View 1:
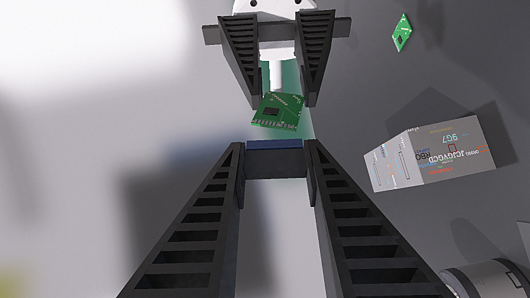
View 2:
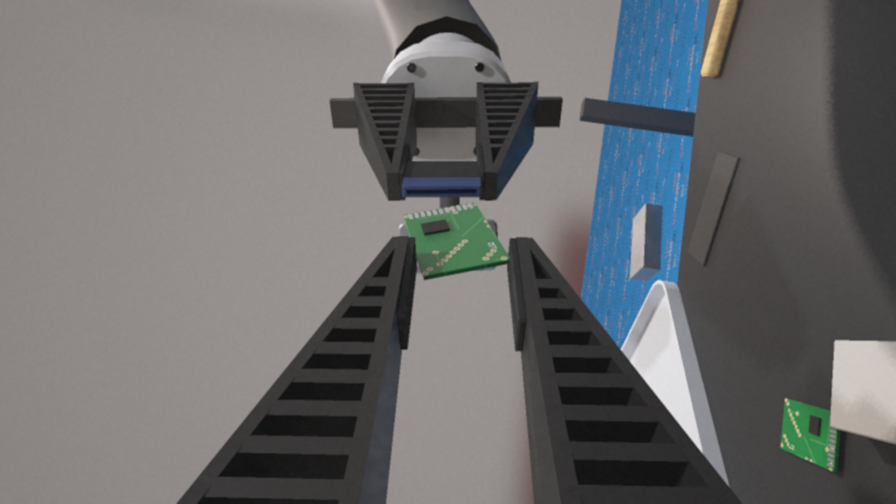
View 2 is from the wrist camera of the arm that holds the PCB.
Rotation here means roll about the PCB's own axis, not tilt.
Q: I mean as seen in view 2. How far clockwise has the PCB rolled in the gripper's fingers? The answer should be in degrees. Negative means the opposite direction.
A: -4
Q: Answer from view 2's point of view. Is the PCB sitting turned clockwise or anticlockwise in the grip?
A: Anticlockwise
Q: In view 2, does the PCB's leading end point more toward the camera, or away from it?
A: Away
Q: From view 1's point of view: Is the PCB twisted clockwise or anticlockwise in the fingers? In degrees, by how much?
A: Clockwise, 4°
